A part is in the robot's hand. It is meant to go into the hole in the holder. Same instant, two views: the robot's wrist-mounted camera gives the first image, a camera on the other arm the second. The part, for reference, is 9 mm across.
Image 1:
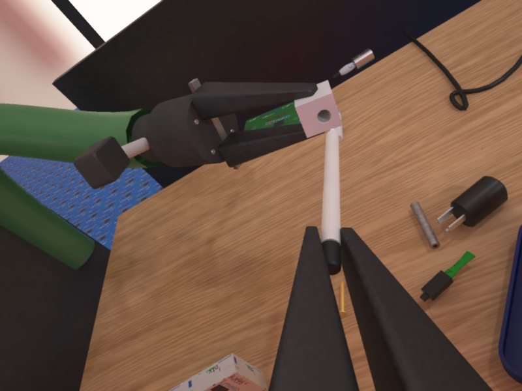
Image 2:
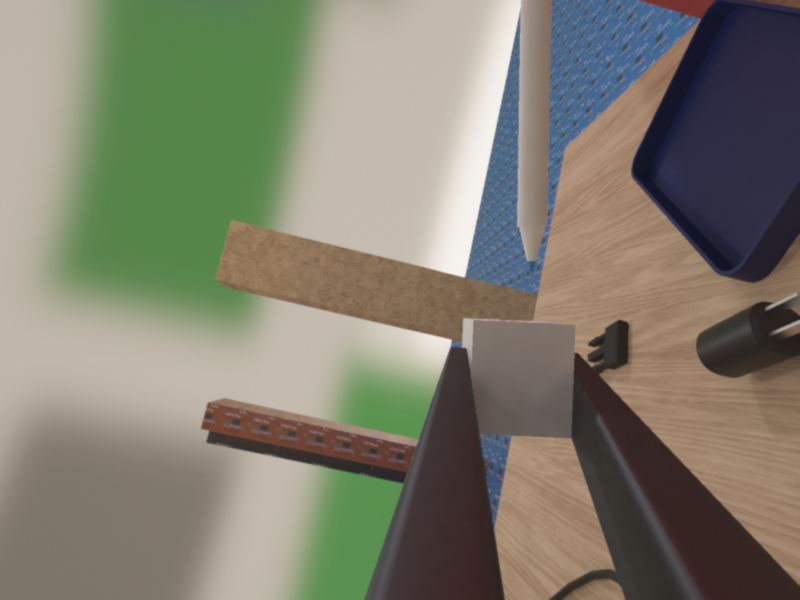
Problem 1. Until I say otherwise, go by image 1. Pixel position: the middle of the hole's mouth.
[324, 116]

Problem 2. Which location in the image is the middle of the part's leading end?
[332, 128]

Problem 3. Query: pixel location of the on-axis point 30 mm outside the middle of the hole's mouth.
[328, 133]

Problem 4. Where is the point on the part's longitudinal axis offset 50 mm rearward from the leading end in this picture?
[331, 160]

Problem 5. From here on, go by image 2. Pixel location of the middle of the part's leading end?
[531, 272]

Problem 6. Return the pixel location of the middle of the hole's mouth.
[517, 320]

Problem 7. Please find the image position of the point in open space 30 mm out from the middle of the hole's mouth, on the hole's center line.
[521, 223]

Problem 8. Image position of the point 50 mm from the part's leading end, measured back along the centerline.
[534, 108]

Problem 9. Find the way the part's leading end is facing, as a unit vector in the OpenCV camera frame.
[0.00, 1.00, 0.09]

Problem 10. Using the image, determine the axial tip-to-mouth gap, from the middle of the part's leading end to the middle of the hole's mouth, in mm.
15 mm

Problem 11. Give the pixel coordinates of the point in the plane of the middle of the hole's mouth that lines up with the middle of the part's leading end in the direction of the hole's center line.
[529, 321]

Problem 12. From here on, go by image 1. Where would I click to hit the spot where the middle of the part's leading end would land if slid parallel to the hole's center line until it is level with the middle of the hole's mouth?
[330, 119]

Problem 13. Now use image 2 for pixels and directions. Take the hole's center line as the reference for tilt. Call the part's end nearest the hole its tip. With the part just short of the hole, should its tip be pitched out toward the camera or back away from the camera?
Out toward the camera

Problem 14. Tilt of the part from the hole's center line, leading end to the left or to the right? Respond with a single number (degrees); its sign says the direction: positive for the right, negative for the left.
+1.3

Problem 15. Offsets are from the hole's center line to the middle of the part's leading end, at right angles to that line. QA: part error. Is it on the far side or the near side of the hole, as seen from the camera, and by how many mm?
Far side, 4 mm

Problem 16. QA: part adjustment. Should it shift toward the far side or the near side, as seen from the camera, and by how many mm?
Near side, 4 mm
